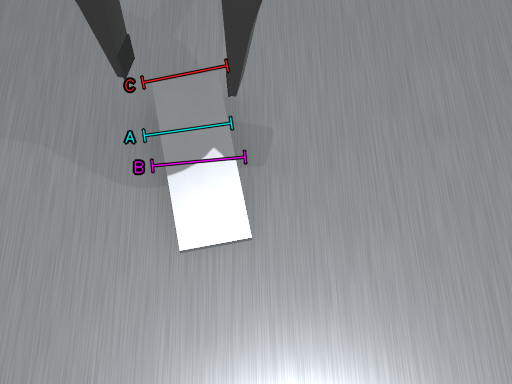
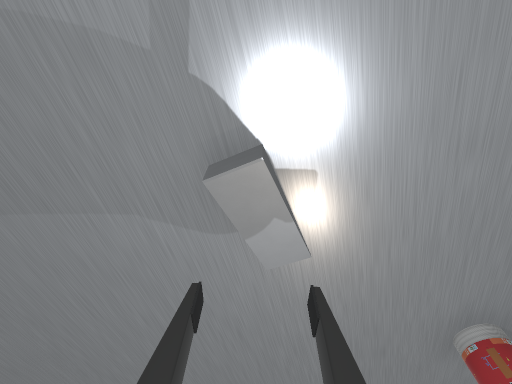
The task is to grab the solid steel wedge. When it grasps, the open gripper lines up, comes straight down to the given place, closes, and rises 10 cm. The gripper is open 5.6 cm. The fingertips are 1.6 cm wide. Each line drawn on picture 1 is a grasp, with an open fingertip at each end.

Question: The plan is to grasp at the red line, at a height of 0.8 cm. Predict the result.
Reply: The fingers miss it, and close on air.
